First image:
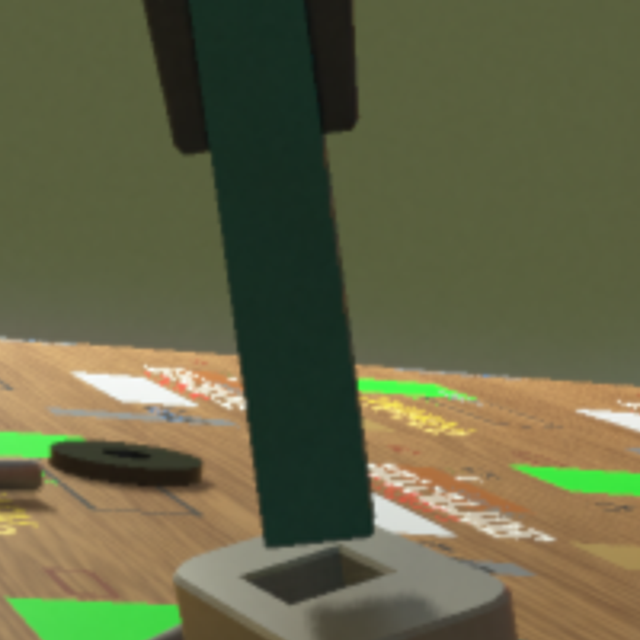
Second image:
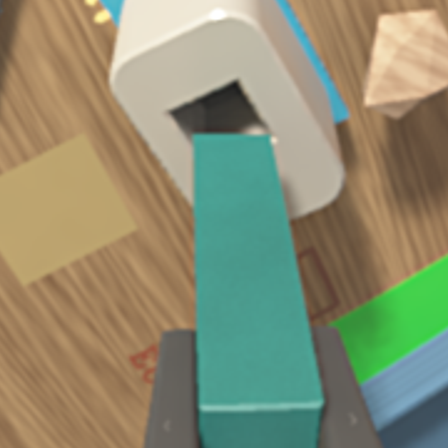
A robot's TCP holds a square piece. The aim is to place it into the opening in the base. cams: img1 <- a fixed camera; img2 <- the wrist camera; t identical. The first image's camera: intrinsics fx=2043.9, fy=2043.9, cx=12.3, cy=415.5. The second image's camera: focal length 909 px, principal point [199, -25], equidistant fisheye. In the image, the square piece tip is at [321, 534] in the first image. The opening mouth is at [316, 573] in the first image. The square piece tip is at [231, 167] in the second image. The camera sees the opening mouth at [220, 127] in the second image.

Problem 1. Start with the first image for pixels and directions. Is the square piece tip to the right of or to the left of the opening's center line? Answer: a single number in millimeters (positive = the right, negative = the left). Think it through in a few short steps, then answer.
Leading end at [321, 534], opening at [316, 573]
Gap along the axis ≈ 8.4 mm
Pushed straight in, it lands at [329, 583]
Its miss has a component of 11.6 px to the right
Scale that way ≈ 6.26 px/mm
Offset = 11.6 / 6.26 = 1.9 mm
Answer: 1.9
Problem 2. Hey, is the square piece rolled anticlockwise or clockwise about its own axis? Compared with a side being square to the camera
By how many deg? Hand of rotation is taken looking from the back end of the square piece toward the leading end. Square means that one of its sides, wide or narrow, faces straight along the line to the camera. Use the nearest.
4° clockwise
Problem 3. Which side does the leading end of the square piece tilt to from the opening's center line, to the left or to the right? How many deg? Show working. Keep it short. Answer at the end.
Leading end at [321, 534]
50 mm back along its center line: [279, 221]
If it were straight, that would be at [269, 228]
The difference has a component of 11.2 px to the right
At about 6.52 px/mm, that's 11.2 / 6.52 = 1.7 mm
Its back end leans asin(1.7 / 50) = 2° that way, so its leading end points to the left
Answer: 2° left
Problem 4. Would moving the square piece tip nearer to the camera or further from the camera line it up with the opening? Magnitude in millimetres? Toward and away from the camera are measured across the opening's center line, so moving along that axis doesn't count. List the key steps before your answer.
The first image: leading end at [321, 534], opening at [316, 573]
The second image: leading end at [231, 167], opening at [220, 127]
Let g be the gap along the axis, d the offset away from the first image's camera, and s the offset to the right in the first image
s ≈ 1.9 mm
In the first image it looks 6.1 mm out along the axis: 0.94 g + 0.33 d = 6.1
In the second image it looks 9.1 mm out along the axis: 0.56 g - 0.83 d - 0.04 s = 9.1
Solving: g = 8.4 mm, d = -5.4 mm
Answer: 5.4 mm further
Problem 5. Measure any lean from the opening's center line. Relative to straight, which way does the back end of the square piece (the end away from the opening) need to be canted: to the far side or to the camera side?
Camera side
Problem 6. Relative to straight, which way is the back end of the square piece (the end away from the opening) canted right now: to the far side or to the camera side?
Far side
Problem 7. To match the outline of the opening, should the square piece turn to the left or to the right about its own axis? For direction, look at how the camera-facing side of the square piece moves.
Right
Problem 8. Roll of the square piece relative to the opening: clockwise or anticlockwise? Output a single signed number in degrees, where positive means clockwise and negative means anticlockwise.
29
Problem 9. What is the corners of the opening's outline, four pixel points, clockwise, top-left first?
[245, 576], [338, 546], [390, 571], [292, 602]
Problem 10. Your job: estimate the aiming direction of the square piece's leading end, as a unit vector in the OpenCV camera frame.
[0.15, 0.98, 0.10]
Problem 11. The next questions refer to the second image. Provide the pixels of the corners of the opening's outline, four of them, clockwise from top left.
[168, 114], [237, 82], [272, 139], [205, 169]
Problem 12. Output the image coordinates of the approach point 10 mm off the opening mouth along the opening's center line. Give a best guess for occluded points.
[221, 152]
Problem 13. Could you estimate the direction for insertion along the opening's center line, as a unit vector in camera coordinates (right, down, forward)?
[0.01, -0.41, 0.91]
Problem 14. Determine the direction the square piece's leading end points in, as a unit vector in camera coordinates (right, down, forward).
[-0.02, -0.27, 0.96]
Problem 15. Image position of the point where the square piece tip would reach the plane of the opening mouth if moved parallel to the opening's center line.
[230, 146]
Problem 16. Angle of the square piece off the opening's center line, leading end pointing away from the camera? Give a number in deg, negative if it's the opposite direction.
8
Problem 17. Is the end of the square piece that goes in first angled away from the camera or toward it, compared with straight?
away
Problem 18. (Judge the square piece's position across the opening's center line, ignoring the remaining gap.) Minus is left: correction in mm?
-2.0 mm
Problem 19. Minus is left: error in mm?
2.0 mm
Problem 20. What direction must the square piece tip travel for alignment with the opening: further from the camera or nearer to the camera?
Nearer
